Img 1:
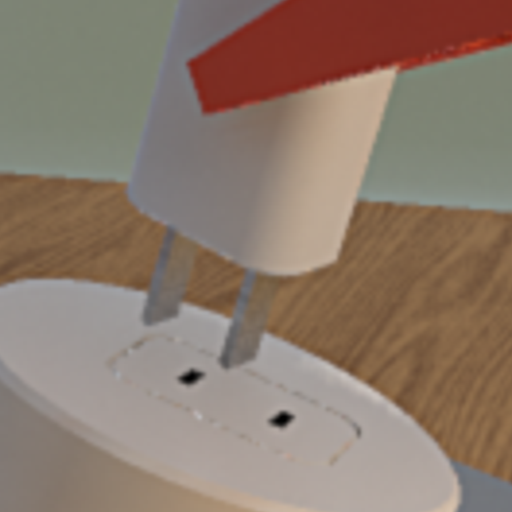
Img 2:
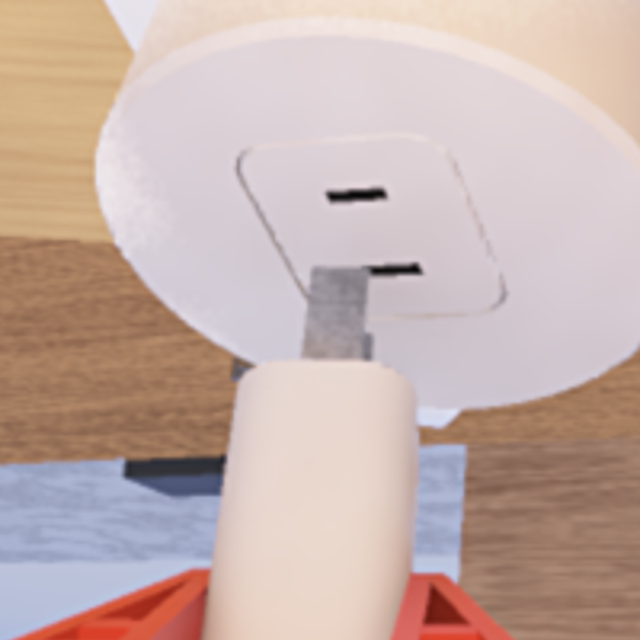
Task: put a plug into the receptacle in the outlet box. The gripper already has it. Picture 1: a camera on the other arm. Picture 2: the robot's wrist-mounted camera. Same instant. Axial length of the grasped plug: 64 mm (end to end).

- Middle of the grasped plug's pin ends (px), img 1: [197, 342]
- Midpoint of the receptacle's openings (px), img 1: [236, 398]
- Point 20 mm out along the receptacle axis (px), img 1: [294, 253]
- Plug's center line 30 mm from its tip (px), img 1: [261, 125]
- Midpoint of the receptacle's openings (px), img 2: [375, 233]
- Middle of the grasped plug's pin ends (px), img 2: [344, 302]
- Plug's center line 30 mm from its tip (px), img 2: [320, 544]
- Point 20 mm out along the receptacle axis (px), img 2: [336, 384]
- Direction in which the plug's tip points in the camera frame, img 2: [0.00, -0.75, 0.66]
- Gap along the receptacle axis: 2.5 mm
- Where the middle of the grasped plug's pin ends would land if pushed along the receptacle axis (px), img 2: [348, 285]
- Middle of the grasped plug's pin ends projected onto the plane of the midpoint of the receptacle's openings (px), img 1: [190, 360]
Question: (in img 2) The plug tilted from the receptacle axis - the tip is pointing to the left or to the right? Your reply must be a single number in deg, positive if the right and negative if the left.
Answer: -7
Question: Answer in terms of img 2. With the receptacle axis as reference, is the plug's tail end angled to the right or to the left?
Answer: Right
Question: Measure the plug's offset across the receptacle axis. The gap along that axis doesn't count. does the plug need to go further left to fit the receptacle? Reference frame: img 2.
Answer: no
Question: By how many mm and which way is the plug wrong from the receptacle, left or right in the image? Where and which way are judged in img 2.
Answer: 1.4 mm left
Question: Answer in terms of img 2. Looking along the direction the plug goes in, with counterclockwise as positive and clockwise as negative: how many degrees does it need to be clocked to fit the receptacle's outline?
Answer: 16°
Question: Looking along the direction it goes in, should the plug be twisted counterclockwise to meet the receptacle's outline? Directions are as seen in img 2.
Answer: Yes.
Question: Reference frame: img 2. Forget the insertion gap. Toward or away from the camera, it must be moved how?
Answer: Toward the camera
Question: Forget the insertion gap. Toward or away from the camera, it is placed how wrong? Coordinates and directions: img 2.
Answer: Too far away from the camera
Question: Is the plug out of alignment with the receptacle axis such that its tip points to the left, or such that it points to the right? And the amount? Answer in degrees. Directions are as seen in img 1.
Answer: Right, 4°
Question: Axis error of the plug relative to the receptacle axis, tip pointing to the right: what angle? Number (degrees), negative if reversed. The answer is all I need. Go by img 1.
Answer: 4
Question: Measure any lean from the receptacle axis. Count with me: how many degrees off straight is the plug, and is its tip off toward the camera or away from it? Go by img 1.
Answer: 6 degrees, away from the camera.
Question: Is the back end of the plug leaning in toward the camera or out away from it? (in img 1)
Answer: toward
